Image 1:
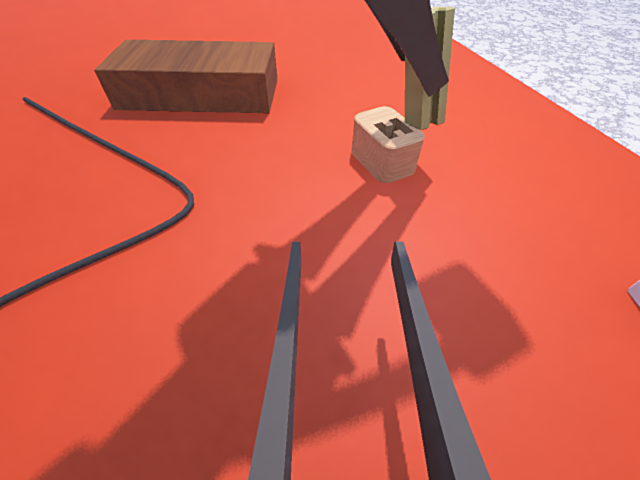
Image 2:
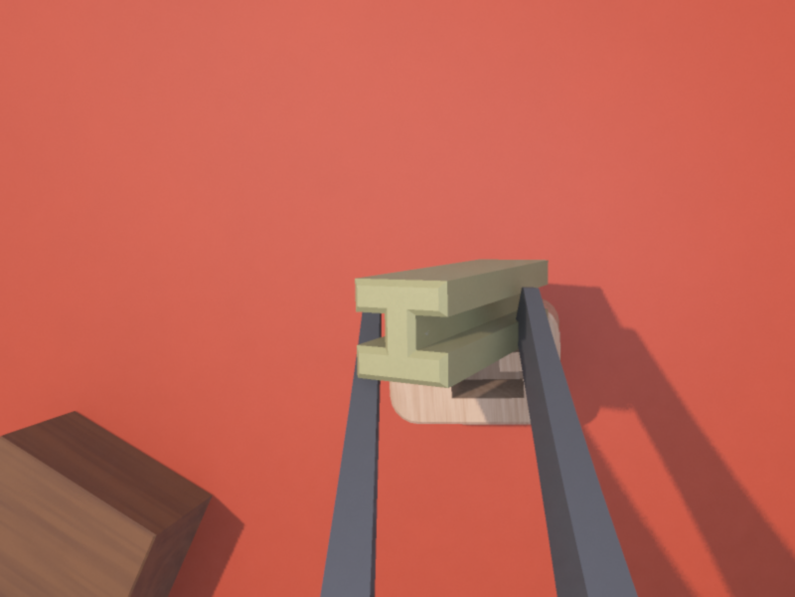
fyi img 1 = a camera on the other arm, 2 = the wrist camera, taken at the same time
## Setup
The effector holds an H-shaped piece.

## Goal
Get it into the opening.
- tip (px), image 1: x=424, y=124
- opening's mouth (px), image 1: x=393, y=127
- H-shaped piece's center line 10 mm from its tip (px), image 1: x=424, y=109
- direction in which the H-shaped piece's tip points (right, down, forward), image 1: [0.14, 0.78, 0.61]
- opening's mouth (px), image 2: x=485, y=362
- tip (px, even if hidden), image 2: x=514, y=294
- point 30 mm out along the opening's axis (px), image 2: x=471, y=384
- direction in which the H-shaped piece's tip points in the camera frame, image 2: [0.48, -0.11, 0.87]
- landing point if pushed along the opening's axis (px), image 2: x=514, y=294
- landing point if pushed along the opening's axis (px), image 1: x=423, y=127

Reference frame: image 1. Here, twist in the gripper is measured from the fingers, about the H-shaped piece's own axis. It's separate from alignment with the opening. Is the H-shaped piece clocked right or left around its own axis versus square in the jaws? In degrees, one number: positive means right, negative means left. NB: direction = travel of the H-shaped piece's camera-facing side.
1

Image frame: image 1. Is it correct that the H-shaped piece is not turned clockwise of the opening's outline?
No

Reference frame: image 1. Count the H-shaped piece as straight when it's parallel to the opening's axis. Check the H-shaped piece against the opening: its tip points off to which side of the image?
Right

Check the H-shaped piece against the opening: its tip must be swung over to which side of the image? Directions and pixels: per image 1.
Left

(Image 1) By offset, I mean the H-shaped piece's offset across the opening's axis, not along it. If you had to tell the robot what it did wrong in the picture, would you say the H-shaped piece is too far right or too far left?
I'd say it's too far right.

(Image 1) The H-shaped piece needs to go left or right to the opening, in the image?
Left

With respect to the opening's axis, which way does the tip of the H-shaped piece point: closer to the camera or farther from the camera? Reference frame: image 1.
closer

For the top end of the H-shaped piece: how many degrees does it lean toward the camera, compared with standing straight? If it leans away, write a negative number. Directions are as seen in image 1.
-10°

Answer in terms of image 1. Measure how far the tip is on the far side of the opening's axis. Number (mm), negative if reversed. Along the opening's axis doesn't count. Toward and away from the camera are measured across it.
7

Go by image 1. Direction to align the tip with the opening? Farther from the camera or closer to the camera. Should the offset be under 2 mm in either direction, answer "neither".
closer

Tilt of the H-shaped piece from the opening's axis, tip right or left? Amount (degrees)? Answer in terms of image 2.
15 deg right
